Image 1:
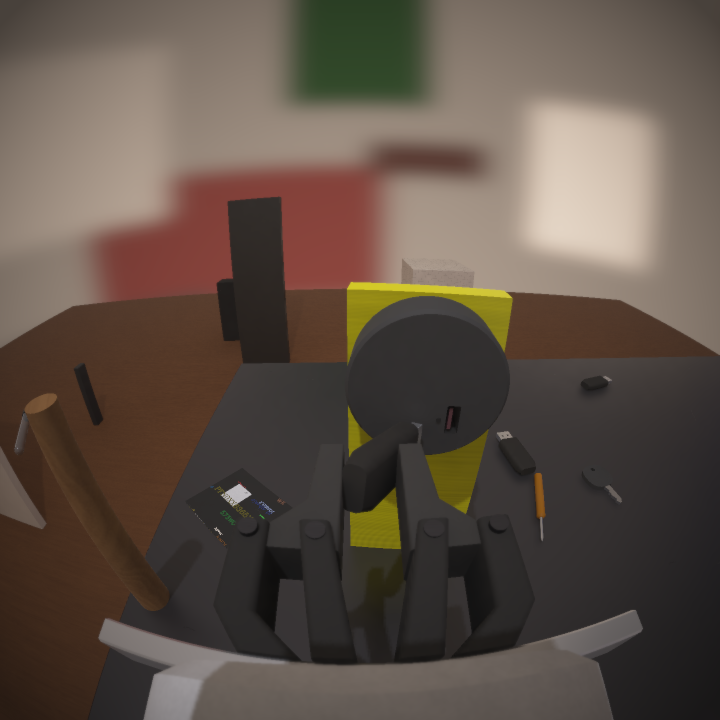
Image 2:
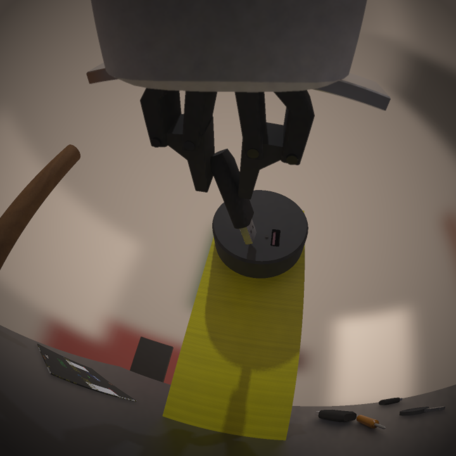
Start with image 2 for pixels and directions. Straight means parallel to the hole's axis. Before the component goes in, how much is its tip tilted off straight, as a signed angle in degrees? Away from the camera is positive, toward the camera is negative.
-21°
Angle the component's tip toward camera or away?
away
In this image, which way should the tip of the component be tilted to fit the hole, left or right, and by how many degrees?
Left, 21 degrees
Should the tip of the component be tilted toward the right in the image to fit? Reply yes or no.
no
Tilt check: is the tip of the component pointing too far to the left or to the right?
right
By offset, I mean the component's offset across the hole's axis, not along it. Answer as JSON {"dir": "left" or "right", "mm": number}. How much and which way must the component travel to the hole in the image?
{"dir": "right", "mm": 14}
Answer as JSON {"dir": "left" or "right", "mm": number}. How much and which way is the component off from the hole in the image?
{"dir": "left", "mm": 14}
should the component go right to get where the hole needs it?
yes
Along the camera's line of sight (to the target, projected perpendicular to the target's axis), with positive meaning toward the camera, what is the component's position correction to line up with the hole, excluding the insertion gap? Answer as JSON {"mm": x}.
{"mm": -5}
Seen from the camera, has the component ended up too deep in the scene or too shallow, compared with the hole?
Too shallow
